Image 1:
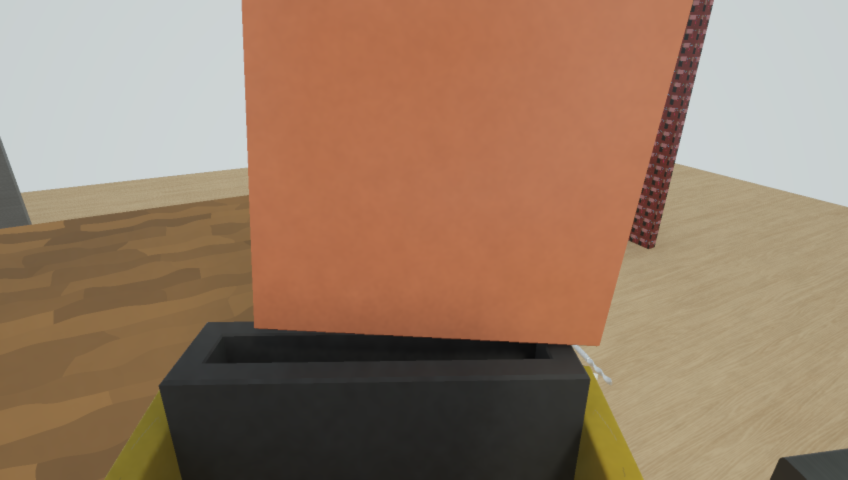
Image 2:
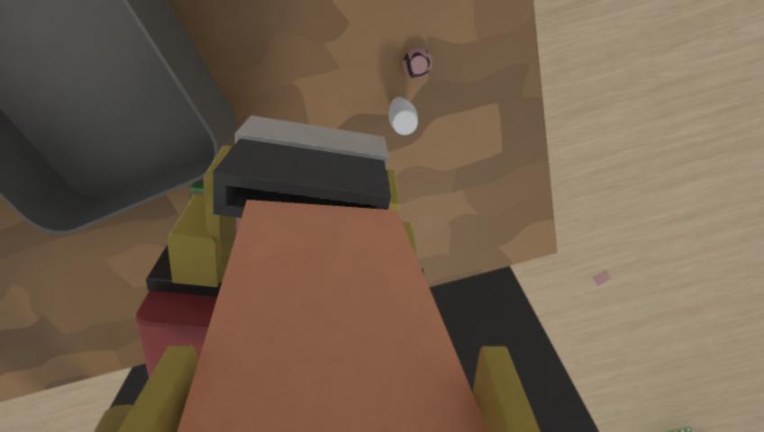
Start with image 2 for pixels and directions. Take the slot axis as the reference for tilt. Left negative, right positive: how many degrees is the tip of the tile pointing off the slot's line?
-5.2°
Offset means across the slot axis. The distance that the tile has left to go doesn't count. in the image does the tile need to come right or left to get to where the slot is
left
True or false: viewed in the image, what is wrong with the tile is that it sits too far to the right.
True
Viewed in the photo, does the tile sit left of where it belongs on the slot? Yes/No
No
